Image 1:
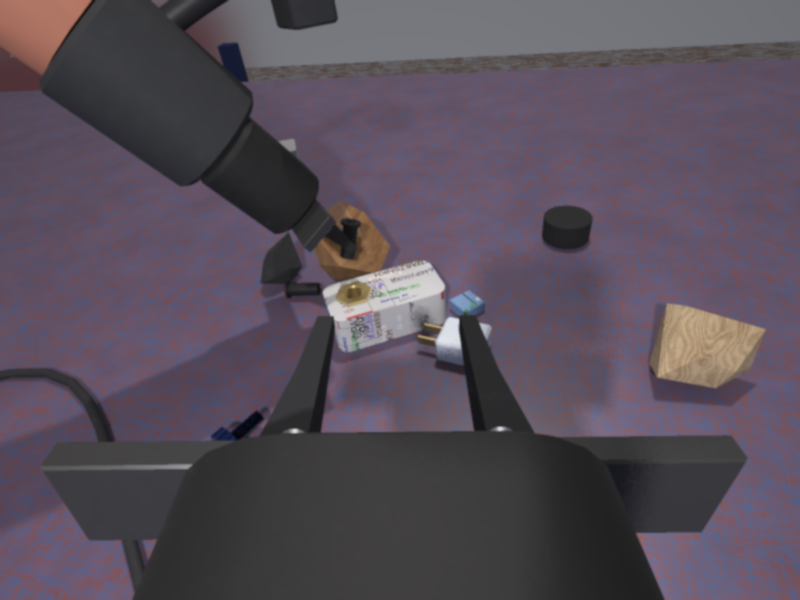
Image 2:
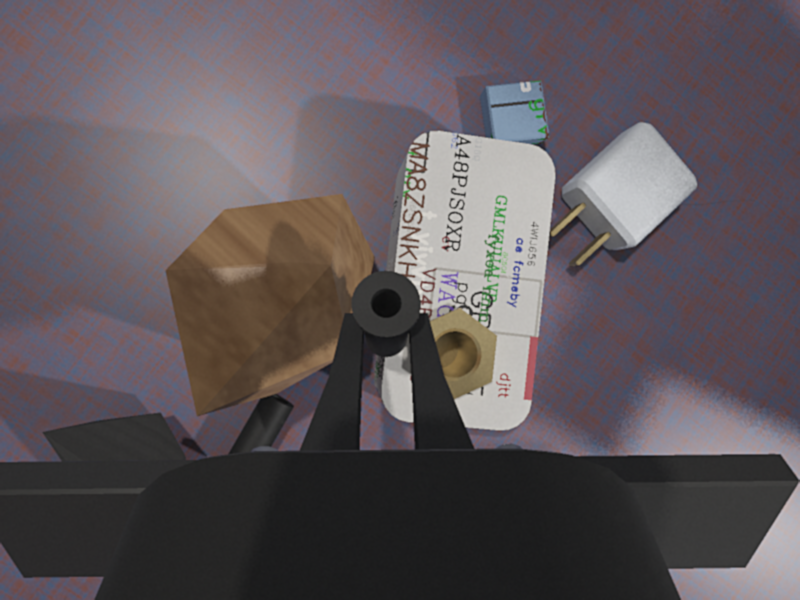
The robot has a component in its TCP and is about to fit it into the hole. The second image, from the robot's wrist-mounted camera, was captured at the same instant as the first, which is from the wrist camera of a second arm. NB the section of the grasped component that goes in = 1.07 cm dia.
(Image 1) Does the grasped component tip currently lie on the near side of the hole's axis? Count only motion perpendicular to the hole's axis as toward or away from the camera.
No
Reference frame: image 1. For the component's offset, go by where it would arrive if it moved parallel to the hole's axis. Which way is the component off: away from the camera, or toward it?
away
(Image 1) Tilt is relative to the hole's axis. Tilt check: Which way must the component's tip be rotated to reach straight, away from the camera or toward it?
The tip must be rotated 9° away from the camera.
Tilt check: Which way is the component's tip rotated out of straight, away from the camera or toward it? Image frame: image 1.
The tip is rotated 9° toward the camera.
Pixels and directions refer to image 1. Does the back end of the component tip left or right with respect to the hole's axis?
Right
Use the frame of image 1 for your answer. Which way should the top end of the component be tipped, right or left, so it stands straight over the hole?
It should be tipped left.
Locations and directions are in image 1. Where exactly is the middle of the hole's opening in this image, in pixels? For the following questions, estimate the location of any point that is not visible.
(353,292)
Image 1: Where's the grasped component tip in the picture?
(347,256)
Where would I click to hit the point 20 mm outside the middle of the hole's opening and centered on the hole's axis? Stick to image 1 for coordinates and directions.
(348,269)
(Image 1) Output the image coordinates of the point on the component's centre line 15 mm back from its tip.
(349,237)
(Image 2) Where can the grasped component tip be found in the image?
(386,336)
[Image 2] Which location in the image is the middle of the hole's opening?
(455,354)
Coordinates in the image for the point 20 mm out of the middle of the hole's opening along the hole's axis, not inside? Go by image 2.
(472,361)
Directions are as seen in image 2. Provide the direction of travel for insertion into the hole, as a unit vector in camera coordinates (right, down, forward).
[-0.11, 0.01, 0.99]
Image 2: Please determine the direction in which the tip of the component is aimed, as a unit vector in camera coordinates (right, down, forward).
[-0.01, 0.31, 0.95]
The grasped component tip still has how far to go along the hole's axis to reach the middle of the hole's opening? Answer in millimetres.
16.2 mm
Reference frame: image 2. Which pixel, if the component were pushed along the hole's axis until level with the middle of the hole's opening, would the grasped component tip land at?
(381,333)
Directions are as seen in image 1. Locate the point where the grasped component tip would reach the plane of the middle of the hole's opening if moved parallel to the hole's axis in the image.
(351,274)
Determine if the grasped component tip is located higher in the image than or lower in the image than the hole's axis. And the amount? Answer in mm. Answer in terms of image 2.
6.0 mm higher
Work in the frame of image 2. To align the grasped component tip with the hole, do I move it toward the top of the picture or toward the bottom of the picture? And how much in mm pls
6.0 mm down
